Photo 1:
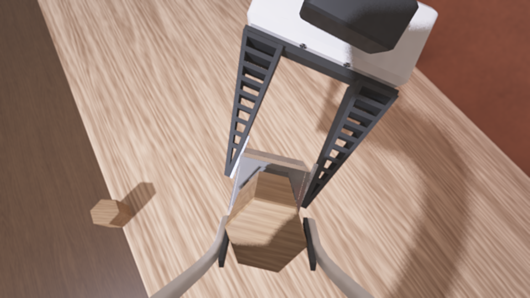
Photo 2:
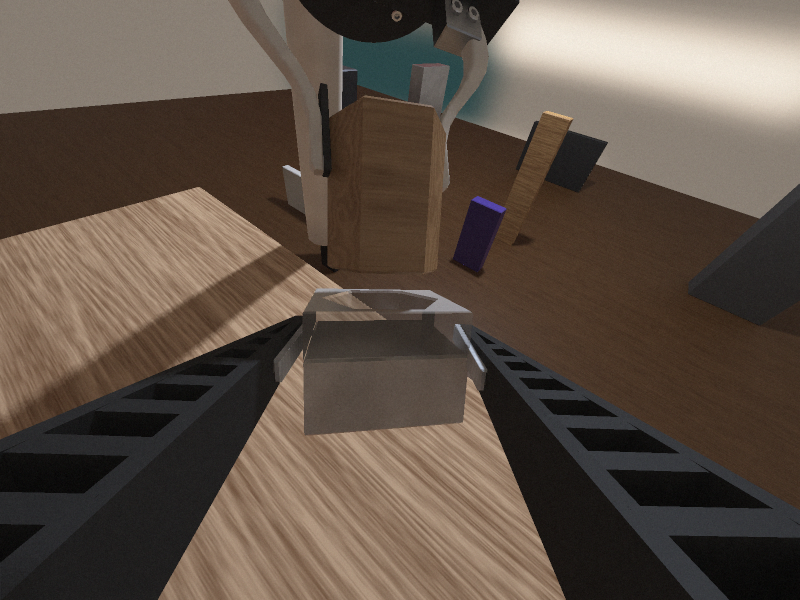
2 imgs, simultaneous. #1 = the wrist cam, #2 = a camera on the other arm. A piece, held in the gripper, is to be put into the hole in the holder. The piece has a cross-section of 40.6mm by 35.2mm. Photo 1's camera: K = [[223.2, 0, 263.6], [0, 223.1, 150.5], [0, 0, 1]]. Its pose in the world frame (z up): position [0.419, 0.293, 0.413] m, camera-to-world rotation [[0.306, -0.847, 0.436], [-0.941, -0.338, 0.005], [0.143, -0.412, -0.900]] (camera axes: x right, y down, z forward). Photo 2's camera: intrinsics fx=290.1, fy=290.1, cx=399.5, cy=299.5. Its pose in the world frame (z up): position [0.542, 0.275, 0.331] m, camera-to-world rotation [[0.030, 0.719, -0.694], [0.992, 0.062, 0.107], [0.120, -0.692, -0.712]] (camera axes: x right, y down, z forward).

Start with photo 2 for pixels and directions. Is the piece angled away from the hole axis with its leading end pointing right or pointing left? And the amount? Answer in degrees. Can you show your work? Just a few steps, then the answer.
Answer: Leading end at [384, 269]
30 mm back along its center line: [387, 183]
If it were straight, that would be at [387, 183]
The difference has a component of 0.0 px right
At about 2.86 px/mm, that's 0.0 / 2.86 = 0.0 mm
Its back end leans asin(0.0 / 30) = 0° that way
So: 0°
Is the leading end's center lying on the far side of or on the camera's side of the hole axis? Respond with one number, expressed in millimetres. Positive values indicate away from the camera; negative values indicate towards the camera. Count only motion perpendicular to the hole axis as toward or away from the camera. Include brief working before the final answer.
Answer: Photo 2: leading end at [384, 269], hole at [382, 298]
Photo 1: leading end at [267, 197], hole at [267, 193]
Let g be the gap along the axis, d the offset away from photo 2's camera, and s the offset to the right in photo 2
s ≈ 0.3 mm
In photo 2 it looks 10.6 mm out along the axis: 0.98 g + 0.18 d = 10.6
In photo 1 it looks 2.8 mm out along the axis: 0.35 g + 0.88 d - 0.32 s = 2.8
Solving: g = 11.0 mm, d = -1.1 mm
So: -1.1
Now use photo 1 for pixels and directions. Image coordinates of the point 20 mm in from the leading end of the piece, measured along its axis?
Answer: [267, 210]
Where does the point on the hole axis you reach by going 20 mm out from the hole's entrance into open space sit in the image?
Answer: [267, 204]
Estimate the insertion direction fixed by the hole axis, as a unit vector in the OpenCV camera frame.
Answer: [0.03, -0.17, 0.99]
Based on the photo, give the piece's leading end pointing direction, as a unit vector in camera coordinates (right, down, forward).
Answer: [0.03, -0.17, 0.99]
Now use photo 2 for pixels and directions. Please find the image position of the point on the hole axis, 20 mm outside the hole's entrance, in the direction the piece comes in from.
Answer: [384, 244]
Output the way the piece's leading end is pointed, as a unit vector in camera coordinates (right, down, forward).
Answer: [-0.05, 0.98, 0.18]
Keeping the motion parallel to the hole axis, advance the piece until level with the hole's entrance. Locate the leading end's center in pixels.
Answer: [383, 298]
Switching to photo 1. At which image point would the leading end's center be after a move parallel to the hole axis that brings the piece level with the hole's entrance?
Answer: [267, 192]
